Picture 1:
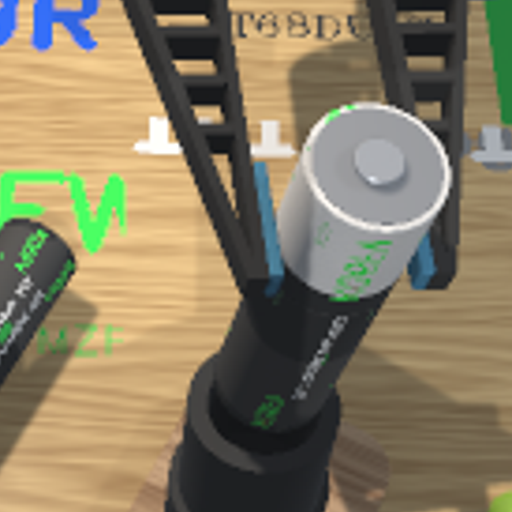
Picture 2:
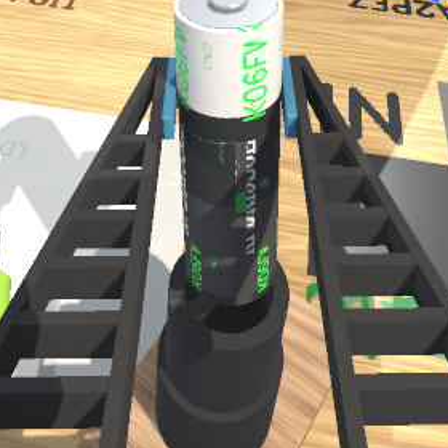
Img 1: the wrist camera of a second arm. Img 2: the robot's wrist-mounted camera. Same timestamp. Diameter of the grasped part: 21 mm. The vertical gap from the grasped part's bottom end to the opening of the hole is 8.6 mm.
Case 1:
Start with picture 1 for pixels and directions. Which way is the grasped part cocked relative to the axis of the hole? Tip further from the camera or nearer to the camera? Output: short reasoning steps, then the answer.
Tip at (270, 379)
50 mm back along its center line: (341, 239)
If it were straight, that would be at (306, 201)
The difference has a component of 27.9 px nearer to the camera
At about 5.16 px/mm, that's 27.9 / 5.16 = 5.4 mm
Its back end leans asin(5.4 / 50) = 6° that way, so its tip points further from the camera
Answer: further
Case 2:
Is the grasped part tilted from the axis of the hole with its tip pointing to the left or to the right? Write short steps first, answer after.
Tip at (270, 379)
50 mm back along its center line: (341, 239)
If it were straight, that would be at (306, 201)
The difference has a component of 41.2 px to the right
At about 6.62 px/mm, that's 41.2 / 6.62 = 6.2 mm
Its back end leans asin(6.2 / 50) = 7° that way, so its tip points to the left
Answer: left
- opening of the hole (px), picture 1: (264, 405)
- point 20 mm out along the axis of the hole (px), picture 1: (276, 344)
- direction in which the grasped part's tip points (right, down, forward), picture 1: [-0.11, 0.38, 0.92]
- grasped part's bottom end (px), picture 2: (231, 267)
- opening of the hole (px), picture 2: (229, 288)
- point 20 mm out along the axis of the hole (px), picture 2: (235, 236)
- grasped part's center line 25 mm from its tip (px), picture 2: (230, 184)
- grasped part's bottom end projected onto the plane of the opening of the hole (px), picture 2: (228, 288)
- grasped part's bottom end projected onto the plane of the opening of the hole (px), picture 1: (265, 404)
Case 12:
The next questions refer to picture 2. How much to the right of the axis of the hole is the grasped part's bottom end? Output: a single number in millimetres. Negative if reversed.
-0.2
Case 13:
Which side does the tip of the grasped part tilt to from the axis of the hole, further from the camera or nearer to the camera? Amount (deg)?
nearer, 8°
